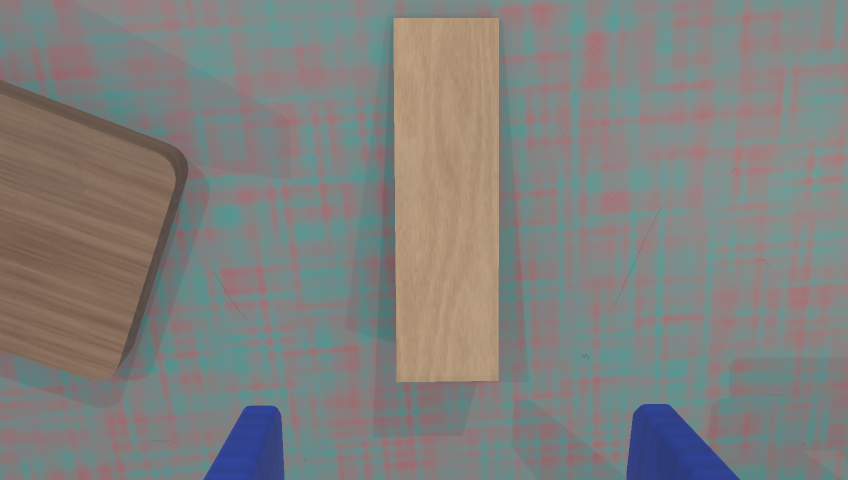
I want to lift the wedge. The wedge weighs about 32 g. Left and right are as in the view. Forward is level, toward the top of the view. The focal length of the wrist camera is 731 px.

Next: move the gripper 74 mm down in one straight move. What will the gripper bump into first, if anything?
Nothing

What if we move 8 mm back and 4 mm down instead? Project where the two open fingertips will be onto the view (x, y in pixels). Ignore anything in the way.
(289, 473) and (618, 470)

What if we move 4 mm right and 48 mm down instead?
(329, 330) and (584, 330)

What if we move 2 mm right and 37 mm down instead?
(317, 351) and (588, 350)
